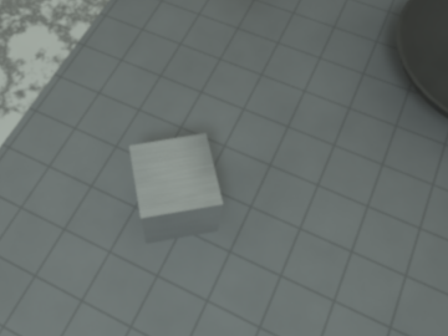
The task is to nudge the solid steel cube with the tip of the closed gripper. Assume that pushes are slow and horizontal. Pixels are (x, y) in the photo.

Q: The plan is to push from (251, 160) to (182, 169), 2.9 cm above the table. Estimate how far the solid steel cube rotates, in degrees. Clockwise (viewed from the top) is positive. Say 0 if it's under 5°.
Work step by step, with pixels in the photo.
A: In the photo, it goes mostly left.
The center of mass is at (175, 190).
The push's line passes above the center of mass.
Pushing left, above the center of mass, turns it counterclockwise.
Answer: -24
